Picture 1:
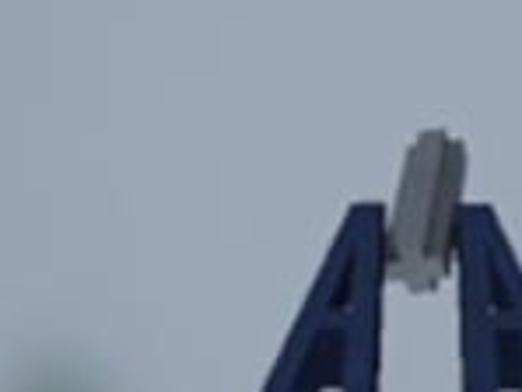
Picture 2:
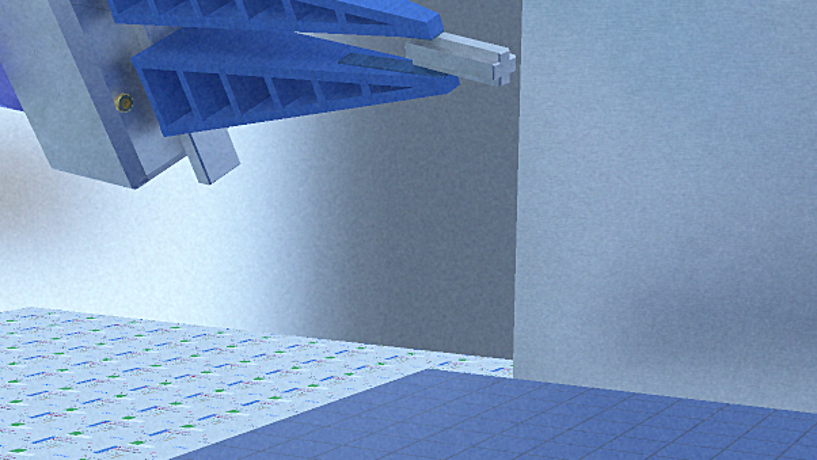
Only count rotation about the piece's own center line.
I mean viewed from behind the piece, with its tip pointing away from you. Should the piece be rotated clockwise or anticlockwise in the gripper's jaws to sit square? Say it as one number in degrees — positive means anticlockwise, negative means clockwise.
-13
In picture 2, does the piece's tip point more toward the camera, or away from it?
toward
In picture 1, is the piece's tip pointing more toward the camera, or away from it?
away
